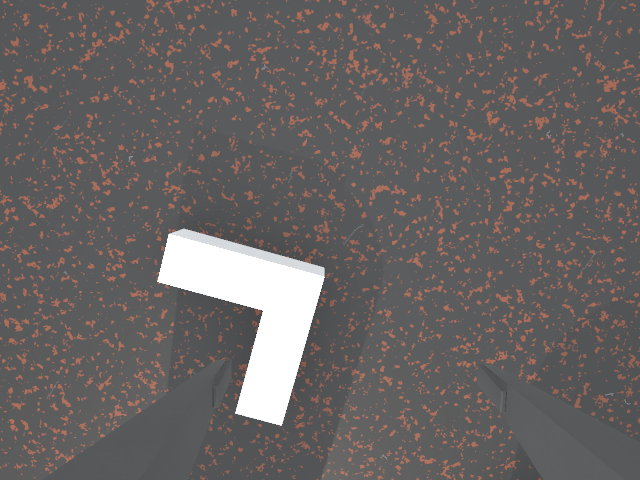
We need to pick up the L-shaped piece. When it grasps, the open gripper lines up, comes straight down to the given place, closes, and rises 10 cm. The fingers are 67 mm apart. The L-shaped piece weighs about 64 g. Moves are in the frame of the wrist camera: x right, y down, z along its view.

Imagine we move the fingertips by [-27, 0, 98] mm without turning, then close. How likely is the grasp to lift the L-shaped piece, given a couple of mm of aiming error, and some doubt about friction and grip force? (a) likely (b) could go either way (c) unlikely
a

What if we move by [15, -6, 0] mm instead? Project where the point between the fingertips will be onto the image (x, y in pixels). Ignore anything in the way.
[407, 350]

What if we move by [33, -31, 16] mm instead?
[457, 255]
